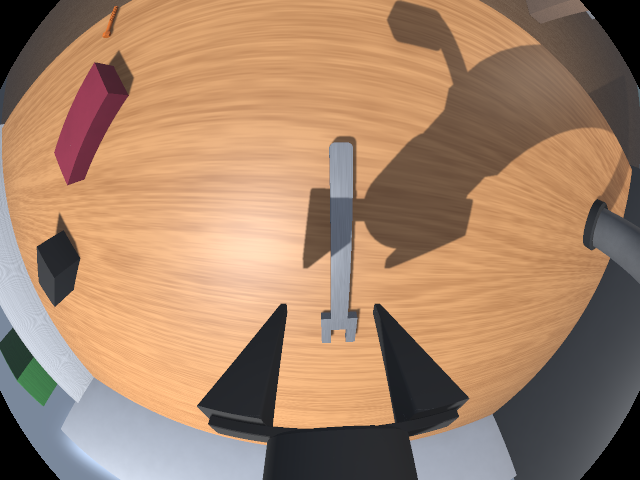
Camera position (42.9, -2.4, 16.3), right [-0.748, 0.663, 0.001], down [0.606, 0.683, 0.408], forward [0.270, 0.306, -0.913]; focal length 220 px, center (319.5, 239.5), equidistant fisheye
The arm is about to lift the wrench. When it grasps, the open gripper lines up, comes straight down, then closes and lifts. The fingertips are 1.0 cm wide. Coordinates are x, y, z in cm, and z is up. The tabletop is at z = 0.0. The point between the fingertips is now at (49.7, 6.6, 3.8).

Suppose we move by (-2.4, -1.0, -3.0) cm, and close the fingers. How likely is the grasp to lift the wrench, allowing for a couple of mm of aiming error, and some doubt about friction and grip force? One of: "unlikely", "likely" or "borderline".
borderline
